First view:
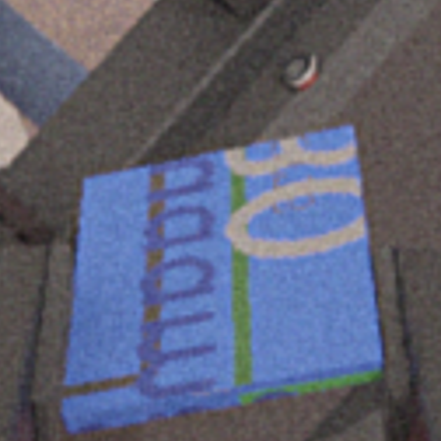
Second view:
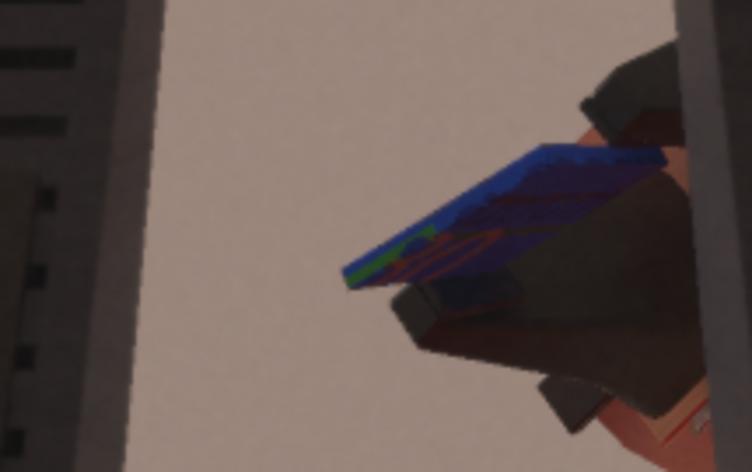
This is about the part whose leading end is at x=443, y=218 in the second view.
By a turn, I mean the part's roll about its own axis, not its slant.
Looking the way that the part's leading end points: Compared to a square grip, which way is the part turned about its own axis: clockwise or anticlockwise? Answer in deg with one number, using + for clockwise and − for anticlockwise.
-13.0
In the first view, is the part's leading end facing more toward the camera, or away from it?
away
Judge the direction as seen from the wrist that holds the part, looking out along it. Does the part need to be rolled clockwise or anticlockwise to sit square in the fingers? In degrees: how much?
clockwise, 13.0 degrees
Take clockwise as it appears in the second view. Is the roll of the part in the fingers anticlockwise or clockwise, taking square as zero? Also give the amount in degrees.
clockwise, 13.0 degrees
